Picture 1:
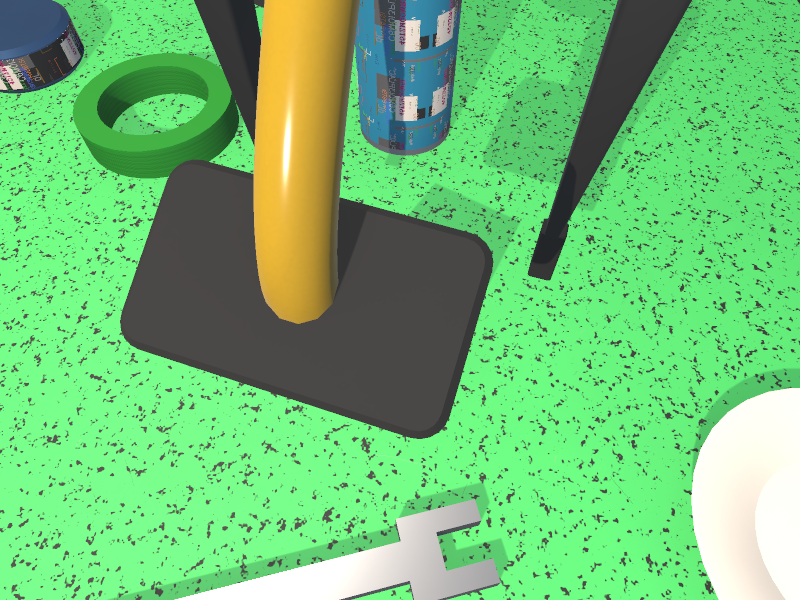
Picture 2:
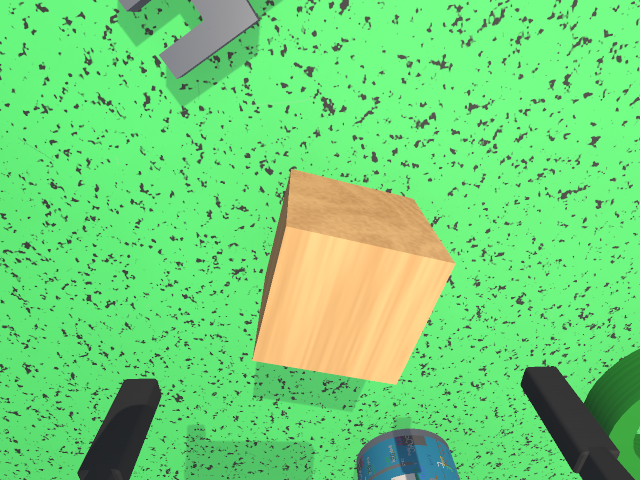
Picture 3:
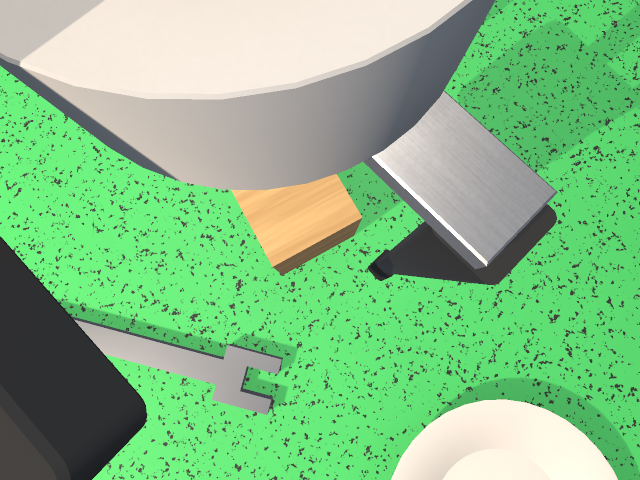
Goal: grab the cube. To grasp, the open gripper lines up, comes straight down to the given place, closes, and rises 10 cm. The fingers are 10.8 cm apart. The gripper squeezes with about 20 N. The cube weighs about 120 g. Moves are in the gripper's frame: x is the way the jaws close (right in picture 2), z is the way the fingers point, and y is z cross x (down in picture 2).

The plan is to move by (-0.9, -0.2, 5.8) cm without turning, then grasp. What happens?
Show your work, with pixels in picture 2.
Open fingertips: (181, 274) and (436, 268)
Their height above the table: 3.0 cm
Way in: clear.
The fingers overlap it by 2.9 cm from their tips.
Width at the pads: 6.0 cm
Once gripped, the pads press on it about 10° from head-on.
Weight: about 120 g
Center of mass: (341, 271), 0.1 cm horizontally from the middle of where it's gripped
The pads can hold that.
Answer: It's held firmly, and lifts cleanly.
